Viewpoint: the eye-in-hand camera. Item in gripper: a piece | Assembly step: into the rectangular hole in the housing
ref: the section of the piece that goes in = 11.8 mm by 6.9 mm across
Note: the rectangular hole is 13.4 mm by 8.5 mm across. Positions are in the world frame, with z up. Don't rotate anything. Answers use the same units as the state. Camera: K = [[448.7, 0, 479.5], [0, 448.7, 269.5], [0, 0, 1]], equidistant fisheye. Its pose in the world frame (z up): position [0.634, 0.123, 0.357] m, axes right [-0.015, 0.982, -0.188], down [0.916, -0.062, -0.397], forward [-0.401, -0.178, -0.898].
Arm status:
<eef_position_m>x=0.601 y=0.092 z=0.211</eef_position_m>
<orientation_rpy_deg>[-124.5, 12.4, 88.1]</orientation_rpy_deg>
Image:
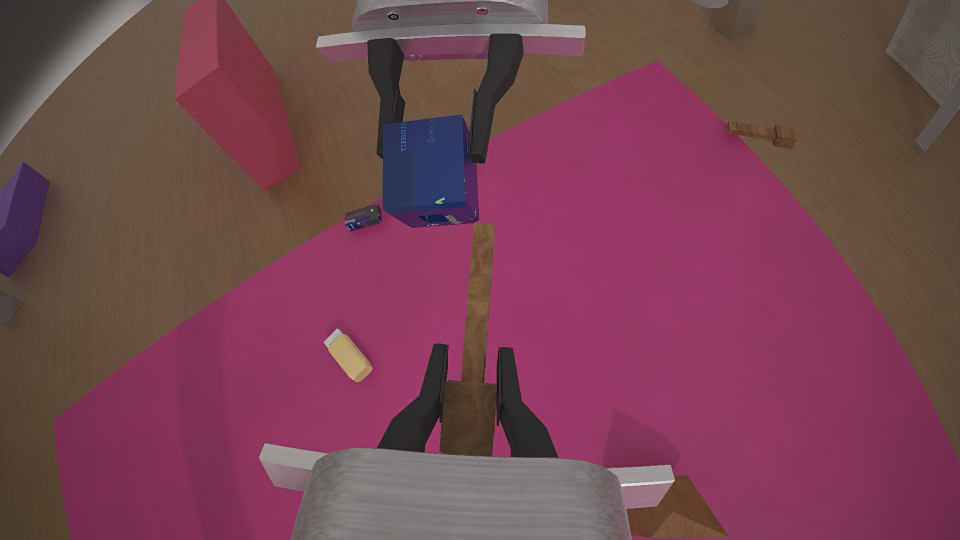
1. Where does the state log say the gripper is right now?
x=0.601 y=0.092 z=0.211
